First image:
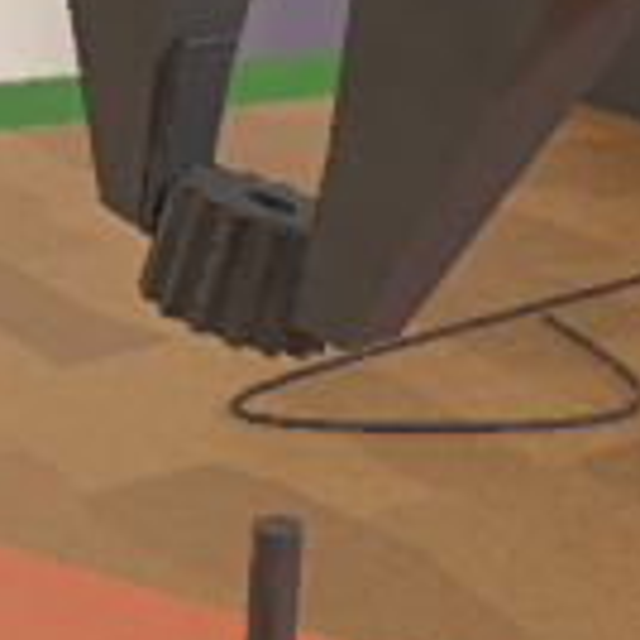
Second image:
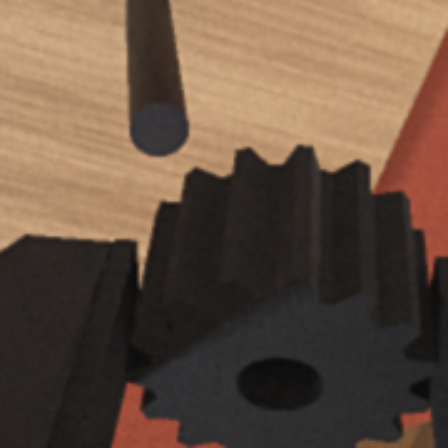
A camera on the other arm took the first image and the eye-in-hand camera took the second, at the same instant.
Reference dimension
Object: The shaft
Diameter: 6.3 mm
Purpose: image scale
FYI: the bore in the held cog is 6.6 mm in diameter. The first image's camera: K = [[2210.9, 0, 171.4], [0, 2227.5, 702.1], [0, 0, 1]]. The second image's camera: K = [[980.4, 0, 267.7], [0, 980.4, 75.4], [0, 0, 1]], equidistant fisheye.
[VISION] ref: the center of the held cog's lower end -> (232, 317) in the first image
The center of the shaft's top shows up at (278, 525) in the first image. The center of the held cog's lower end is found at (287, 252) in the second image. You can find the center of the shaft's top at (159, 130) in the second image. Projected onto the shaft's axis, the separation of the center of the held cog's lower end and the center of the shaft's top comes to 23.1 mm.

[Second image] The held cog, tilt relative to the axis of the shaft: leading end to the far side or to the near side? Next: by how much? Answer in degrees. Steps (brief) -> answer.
If it were straight, the held cog would be seen about 35° from end-on
It's seen about 44° from end-on
Its rear end leans 44 - 35 = 9° to the far side, so its leading end points to the near side
Answer: Near side, 9 degrees
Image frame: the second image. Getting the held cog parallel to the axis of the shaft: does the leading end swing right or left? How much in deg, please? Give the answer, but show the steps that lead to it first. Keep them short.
Leading end at (287, 252)
10 mm back along its center line: (282, 342)
If it were straight, that would be at (308, 324)
The difference has a component of 28.2 px left
At about 13.07 px/mm, that's 28.2 / 13.07 = 2.2 mm
Its rear end leans asin(2.2 / 10) = 13° that way, so its leading end points right
Answer: Left, 13 degrees
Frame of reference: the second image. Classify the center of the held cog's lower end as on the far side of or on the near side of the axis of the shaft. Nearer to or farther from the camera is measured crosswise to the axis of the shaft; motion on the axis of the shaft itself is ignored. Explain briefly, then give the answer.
The second image: leading end at (287, 252), shaft at (159, 130)
The first image: leading end at (232, 317), shaft at (278, 525)
Let g be the gap along the axis, d the offset away from the second image's camera, and s the offset to the right in the second image
s ≈ 9.5 mm
In the second image it looks 11.3 mm out along the axis: 0.45 g + 0.89 d - 0.09 s = 11.3
In the first image it looks 23.8 mm out along the axis: 0.92 g + 0.33 d + 0.2 s = 23.8
Solving: g = 23.1 mm, d = 2.0 mm
Answer: Far side
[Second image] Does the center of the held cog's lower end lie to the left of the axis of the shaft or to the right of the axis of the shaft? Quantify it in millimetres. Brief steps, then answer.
Leading end at (287, 252), shaft at (159, 130)
Gap along the axis ≈ 23.1 mm
Pushed straight on, it lands at (251, 130)
Its miss has a component of 91.0 px right
Scale that way ≈ 9.58 px/mm
Offset = 91.0 / 9.58 = 9.5 mm
Answer: Right, 9.5 mm
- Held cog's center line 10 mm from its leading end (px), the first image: (259, 236)
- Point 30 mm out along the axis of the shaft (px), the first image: (294, 279)
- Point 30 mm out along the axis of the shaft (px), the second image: (177, 304)
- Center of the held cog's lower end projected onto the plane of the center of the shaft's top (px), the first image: (222, 500)
